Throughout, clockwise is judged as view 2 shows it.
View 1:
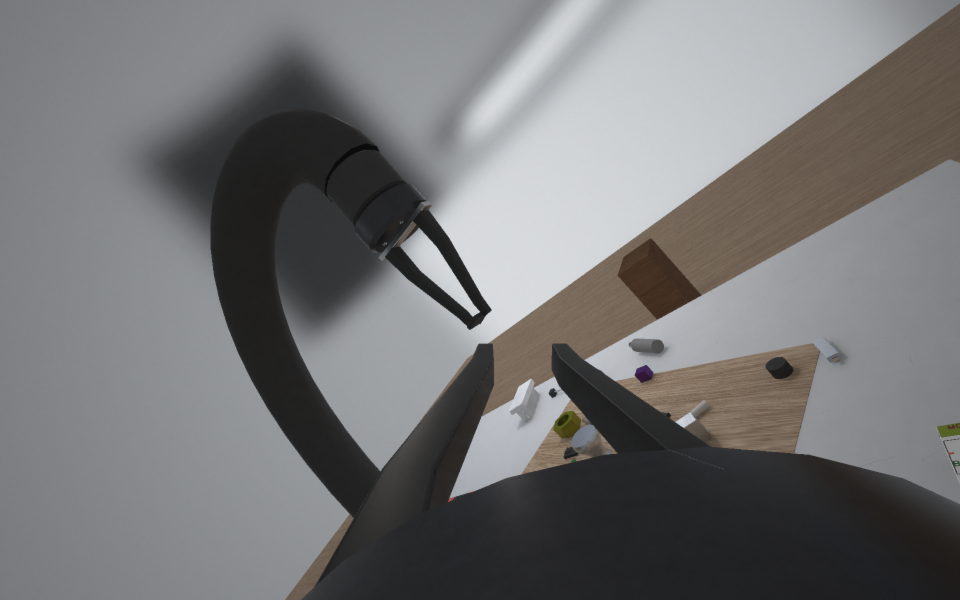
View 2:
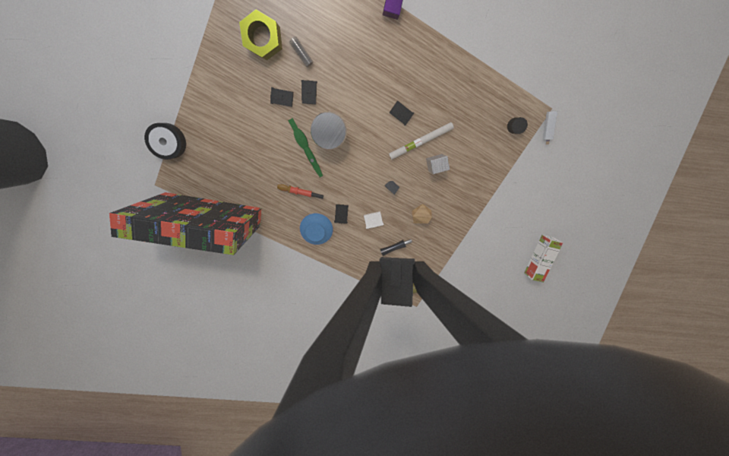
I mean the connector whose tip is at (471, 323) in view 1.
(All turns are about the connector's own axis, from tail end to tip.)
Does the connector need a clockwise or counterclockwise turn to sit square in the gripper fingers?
Counterclockwise
